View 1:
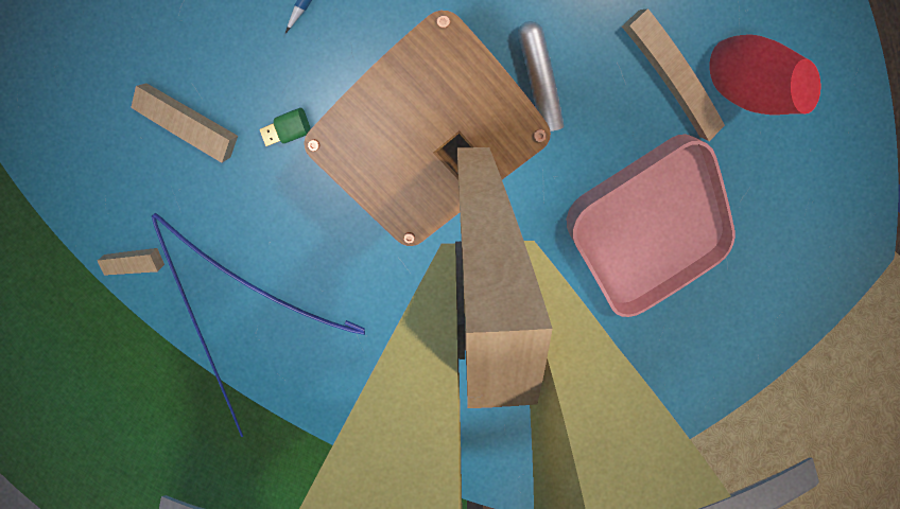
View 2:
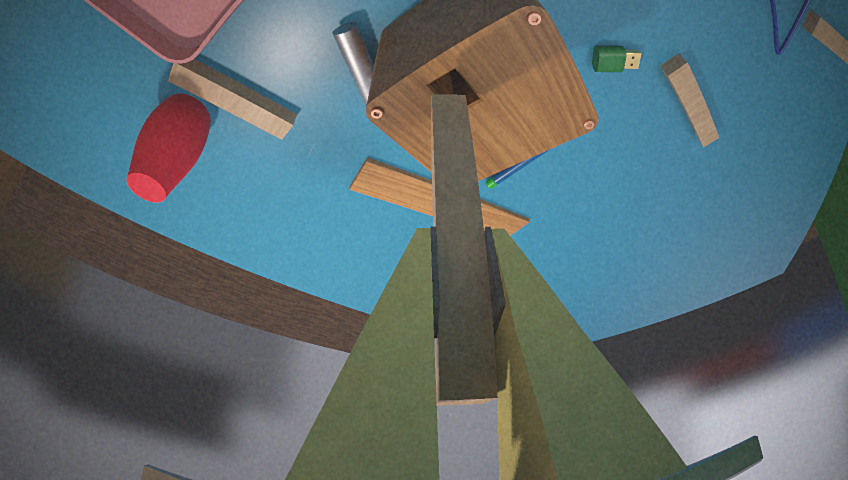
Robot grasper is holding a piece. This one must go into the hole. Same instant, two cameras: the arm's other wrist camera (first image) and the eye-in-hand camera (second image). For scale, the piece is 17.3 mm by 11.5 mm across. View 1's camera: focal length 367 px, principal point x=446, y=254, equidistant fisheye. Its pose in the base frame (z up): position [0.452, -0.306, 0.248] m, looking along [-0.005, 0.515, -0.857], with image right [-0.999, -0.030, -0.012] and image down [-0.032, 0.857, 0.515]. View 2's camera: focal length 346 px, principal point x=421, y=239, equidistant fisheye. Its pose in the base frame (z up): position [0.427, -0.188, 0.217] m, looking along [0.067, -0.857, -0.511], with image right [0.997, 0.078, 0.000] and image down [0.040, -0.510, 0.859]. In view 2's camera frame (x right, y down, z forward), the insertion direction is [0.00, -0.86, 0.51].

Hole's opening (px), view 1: x=462, y=159
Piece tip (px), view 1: x=473, y=170
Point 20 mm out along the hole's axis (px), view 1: x=463, y=175
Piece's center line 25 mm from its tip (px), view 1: x=478, y=195
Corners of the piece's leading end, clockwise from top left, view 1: x=457, y=148, x=489, y=147, x=489, y=191, x=458, y=192
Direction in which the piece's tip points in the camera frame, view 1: [0.01, -0.52, 0.86]
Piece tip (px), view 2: x=447, y=113
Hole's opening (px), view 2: x=455, y=92
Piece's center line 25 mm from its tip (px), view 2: x=451, y=164
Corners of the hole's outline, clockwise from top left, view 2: x=429, y=85, x=455, y=69, x=480, y=100, x=455, y=113
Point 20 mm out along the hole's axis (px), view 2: x=459, y=125
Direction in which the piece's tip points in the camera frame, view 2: [0.00, -0.86, 0.51]
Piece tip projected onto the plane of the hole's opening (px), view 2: x=445, y=91
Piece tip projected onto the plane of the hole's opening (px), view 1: x=471, y=159
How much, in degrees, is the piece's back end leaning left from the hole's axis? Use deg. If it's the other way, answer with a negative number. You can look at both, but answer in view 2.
0
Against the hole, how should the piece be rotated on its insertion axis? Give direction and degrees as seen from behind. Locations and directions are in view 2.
Anticlockwise 38°
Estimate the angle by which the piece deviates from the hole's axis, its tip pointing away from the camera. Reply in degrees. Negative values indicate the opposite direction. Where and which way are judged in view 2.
0
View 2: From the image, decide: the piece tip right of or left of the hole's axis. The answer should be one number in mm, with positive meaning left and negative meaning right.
4
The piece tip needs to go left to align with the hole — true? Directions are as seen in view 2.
No
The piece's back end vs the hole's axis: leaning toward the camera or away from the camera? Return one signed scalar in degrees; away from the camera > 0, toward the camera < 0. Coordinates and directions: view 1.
0
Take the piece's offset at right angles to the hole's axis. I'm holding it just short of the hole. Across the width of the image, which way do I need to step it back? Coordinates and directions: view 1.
To the left.
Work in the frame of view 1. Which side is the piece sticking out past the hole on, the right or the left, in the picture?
right
